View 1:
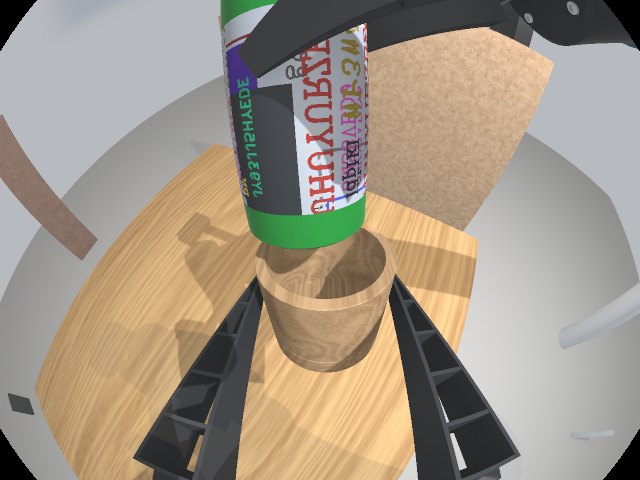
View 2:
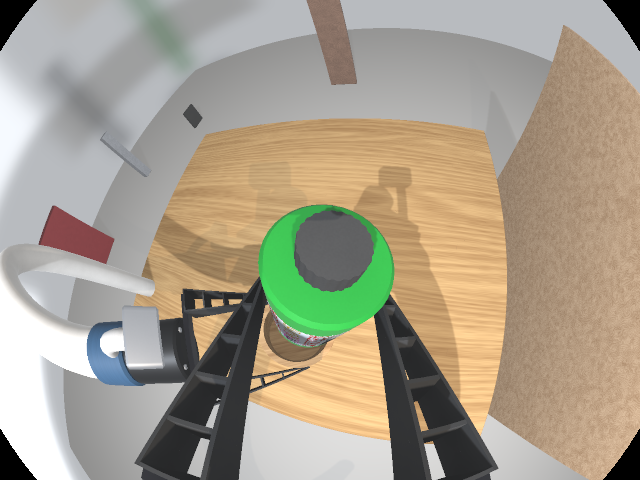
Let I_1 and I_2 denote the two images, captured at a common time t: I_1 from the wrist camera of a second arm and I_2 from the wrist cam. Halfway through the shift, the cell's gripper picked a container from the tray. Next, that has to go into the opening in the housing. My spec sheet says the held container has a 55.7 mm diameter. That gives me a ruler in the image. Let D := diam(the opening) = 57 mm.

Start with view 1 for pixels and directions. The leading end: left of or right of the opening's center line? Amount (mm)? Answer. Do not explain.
left, 8.3 mm
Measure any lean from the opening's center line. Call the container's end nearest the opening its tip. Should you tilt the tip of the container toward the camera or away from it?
away
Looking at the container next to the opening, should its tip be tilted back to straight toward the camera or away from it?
Its tip should be tilted back away from the camera.
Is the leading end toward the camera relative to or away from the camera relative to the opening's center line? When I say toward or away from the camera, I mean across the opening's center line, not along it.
away
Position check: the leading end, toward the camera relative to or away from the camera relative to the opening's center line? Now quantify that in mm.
away, 12.4 mm
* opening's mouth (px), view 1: (325, 251)
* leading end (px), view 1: (306, 217)
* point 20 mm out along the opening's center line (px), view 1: (324, 214)
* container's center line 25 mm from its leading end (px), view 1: (302, 168)
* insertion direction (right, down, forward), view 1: [0.03, 0.81, 0.59]
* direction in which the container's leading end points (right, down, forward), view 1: [0.04, 0.83, 0.56]
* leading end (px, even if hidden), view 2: (308, 314)
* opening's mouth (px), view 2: (296, 329)
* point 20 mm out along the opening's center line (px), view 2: (296, 326)
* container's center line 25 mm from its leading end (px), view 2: (310, 307)
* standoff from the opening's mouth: 11.6 mm
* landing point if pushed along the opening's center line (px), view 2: (307, 316)
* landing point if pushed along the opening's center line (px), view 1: (307, 237)
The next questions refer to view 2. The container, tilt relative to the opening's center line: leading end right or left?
left
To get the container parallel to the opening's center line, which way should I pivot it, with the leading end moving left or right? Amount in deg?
right, 2 degrees
